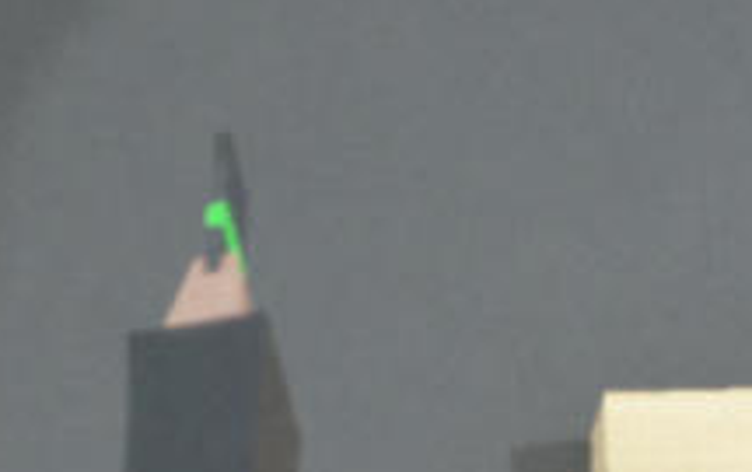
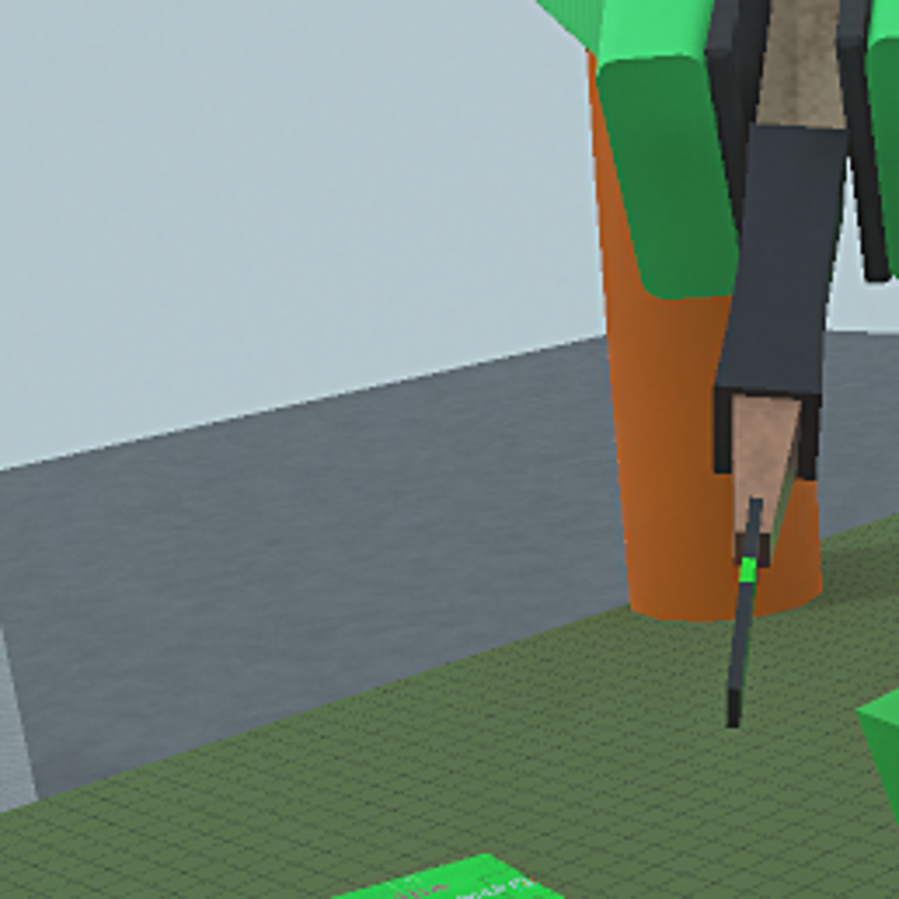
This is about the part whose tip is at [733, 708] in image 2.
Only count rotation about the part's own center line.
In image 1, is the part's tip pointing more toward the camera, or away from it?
Away

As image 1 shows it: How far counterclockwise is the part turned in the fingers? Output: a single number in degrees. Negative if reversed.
10

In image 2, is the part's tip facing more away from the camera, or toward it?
Toward

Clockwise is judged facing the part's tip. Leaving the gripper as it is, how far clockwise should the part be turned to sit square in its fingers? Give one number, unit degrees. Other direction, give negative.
-10
